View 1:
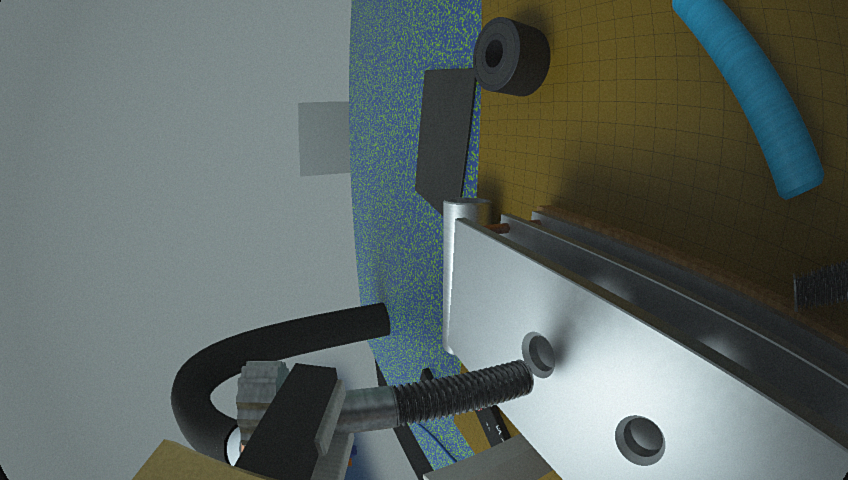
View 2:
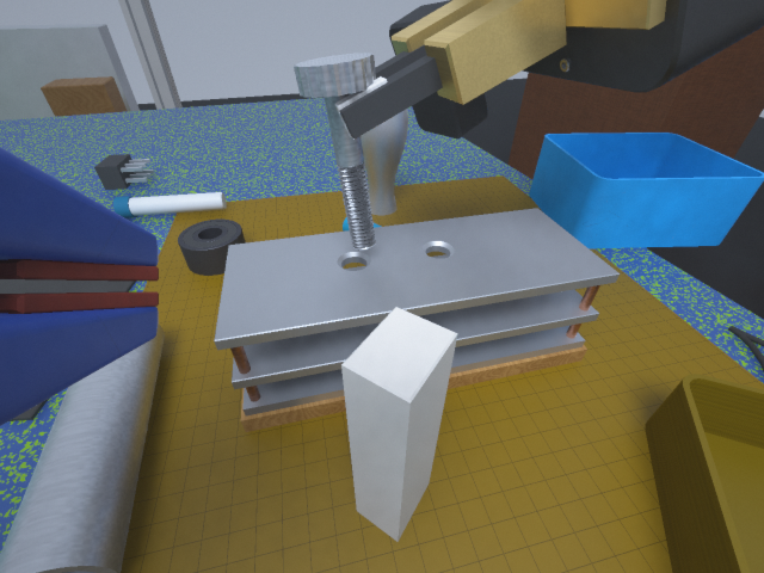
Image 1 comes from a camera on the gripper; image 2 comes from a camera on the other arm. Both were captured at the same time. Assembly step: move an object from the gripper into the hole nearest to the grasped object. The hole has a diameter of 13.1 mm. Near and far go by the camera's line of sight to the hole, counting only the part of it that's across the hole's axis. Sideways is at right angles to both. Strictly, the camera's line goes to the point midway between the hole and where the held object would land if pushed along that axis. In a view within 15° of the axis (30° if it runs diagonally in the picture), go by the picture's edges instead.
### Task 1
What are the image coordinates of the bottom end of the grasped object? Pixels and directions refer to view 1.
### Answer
(523,377)

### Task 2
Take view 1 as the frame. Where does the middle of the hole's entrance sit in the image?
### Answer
(537,355)

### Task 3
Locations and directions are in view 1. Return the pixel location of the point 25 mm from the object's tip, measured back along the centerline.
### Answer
(447,396)

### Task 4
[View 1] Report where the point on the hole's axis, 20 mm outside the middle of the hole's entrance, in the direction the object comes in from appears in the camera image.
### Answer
(487,375)

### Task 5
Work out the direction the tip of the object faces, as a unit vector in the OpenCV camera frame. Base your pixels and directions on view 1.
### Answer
[0.95, -0.03, 0.30]

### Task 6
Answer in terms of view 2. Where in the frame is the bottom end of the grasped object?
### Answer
(364,244)

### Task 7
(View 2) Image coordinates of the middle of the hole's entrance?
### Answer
(354,260)

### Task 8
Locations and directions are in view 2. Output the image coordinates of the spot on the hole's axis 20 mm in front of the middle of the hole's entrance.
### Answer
(352,225)

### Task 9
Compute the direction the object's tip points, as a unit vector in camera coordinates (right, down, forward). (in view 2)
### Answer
[0.11, 0.78, 0.61]

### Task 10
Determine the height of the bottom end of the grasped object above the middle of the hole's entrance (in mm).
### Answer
9.9

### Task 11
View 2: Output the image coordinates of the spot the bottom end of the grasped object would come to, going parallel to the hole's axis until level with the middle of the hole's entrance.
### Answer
(364,260)

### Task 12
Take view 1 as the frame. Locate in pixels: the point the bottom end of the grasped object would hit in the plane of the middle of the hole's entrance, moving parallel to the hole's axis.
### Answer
(546,366)

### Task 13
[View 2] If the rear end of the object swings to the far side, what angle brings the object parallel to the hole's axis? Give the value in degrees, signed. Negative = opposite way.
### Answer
-2

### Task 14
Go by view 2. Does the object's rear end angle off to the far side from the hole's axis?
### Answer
Yes

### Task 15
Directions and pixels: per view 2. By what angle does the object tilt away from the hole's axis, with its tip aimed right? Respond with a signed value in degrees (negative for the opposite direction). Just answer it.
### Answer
6

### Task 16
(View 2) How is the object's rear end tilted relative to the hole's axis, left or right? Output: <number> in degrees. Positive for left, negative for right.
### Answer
6
